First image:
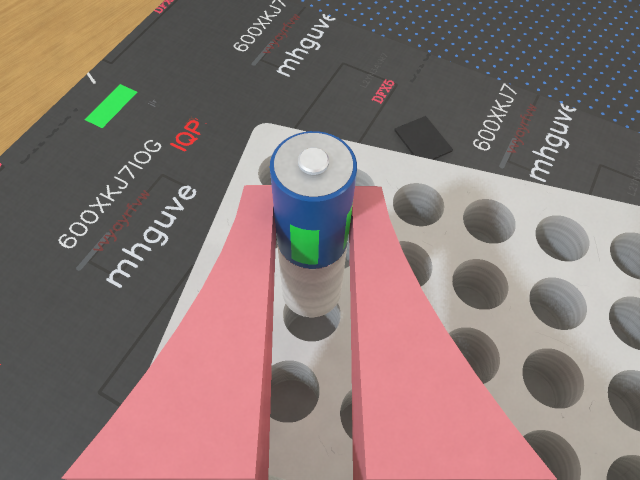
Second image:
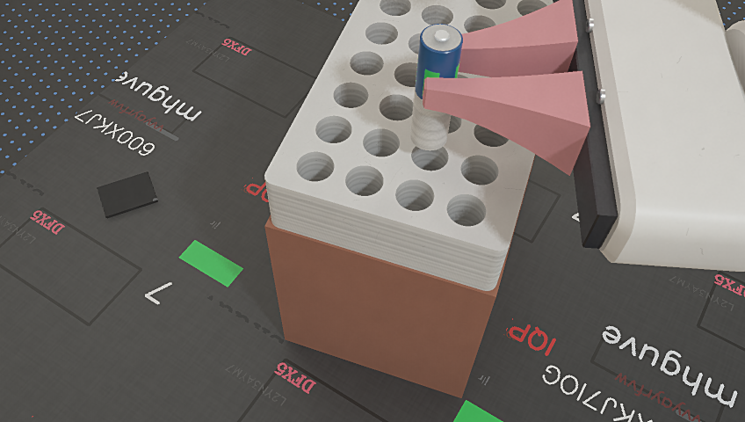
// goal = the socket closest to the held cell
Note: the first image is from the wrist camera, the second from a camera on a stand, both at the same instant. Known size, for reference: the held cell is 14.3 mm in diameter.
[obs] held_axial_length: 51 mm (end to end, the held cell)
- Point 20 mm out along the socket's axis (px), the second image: (434, 122)
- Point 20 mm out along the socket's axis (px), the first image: (312, 280)
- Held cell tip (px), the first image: (311, 290)
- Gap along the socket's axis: 12 mm
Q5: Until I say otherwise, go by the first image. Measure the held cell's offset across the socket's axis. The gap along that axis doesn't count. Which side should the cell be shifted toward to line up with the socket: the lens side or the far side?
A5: the lens side
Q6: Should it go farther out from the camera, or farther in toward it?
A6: Farther in toward the camera, 1 mm.
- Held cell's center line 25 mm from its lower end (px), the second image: (434, 91)
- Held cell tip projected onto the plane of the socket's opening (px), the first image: (311, 308)
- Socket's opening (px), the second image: (429, 156)
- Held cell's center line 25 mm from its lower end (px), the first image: (312, 239)
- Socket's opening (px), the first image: (311, 313)
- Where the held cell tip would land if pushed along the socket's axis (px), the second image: (426, 156)
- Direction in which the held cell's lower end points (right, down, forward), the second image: [-0.02, 0.57, 0.82]
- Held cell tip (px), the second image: (428, 137)
